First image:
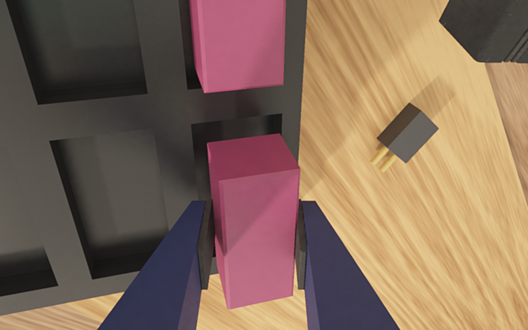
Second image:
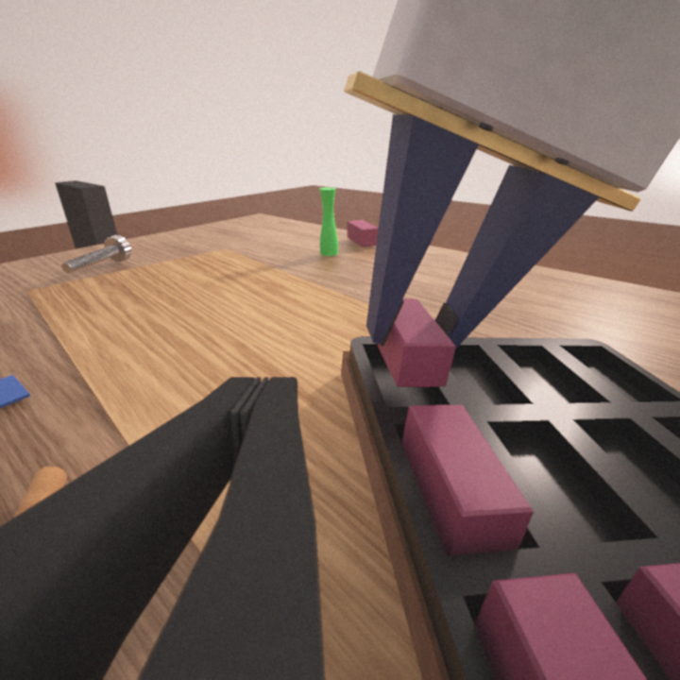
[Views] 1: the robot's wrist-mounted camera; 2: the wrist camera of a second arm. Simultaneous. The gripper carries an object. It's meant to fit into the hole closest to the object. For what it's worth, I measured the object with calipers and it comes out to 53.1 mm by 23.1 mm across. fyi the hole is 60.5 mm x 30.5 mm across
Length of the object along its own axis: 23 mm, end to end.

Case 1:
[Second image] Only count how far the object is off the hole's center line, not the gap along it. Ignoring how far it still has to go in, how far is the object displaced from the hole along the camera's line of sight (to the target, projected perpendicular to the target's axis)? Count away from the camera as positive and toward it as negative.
-1.6 mm

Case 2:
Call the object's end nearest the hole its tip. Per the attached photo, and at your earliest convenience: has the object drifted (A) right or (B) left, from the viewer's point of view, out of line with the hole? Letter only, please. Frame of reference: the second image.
A

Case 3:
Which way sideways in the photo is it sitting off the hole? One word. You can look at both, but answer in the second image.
right

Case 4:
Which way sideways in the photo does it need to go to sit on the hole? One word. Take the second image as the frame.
left
